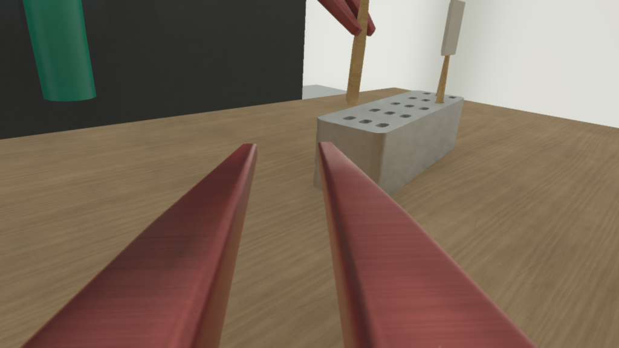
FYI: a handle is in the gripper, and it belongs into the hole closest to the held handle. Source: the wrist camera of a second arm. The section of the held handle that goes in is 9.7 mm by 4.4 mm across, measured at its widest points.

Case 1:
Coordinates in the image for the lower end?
(351, 105)
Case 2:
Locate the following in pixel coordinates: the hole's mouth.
(349, 118)
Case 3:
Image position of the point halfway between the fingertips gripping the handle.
(365, 33)
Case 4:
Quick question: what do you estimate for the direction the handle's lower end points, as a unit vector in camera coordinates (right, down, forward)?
[-0.09, 0.92, 0.38]
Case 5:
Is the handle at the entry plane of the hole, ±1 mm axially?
No
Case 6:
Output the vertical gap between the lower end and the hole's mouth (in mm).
9.4
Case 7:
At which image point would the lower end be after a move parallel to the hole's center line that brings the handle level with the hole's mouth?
(349, 119)
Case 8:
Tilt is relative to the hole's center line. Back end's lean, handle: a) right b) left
a
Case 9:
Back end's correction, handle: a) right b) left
b
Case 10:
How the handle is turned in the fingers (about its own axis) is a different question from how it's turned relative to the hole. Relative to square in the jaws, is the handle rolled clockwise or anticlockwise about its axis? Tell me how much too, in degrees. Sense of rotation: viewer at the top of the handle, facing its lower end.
Hard to tell from this view: somewhere between 8° clockwise and 23° anticlockwise. A closer look or another angle would help.
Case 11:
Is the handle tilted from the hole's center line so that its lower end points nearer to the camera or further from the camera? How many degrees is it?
1° nearer
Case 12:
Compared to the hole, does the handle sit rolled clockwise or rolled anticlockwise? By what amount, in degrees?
Unclear from this view: somewhere between 28° clockwise and 3° anticlockwise. I'd look again from closer, or from another side.
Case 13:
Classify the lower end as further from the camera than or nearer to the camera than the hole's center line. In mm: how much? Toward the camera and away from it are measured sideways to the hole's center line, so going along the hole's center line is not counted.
Unclear from this view: somewhere between 12.0 mm nearer and 0.0 mm. I'd look again from closer, or from another side.
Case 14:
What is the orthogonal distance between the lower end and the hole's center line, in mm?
4.0
